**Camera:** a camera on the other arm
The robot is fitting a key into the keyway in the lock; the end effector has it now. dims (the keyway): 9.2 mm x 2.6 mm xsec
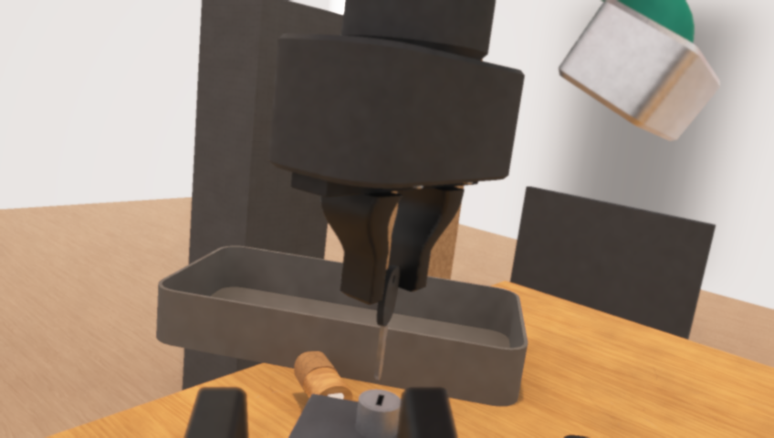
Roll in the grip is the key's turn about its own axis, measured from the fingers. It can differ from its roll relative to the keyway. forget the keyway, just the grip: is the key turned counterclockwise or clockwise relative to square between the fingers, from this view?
counterclockwise
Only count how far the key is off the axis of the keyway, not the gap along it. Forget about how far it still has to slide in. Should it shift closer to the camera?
Yes
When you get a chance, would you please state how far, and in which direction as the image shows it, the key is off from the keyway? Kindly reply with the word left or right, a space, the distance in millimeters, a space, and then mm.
left 2.0 mm
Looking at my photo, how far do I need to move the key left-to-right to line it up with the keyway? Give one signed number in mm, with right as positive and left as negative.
+2.0 mm
